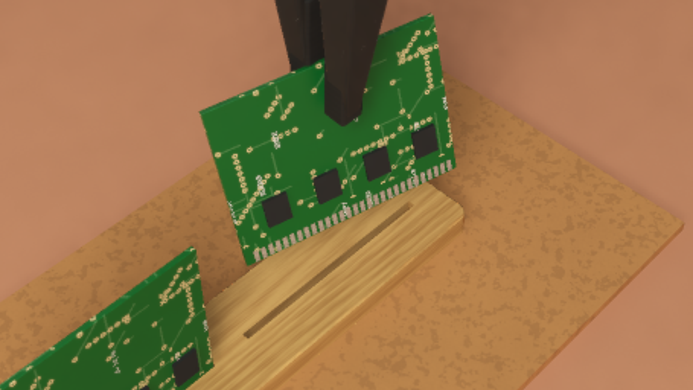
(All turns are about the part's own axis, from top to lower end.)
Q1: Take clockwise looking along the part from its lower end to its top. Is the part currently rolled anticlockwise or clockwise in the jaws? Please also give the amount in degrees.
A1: Anticlockwise, 18.0 degrees
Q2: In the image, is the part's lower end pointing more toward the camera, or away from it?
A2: Away
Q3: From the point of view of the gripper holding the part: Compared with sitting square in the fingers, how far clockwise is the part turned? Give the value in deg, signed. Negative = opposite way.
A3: 18.0
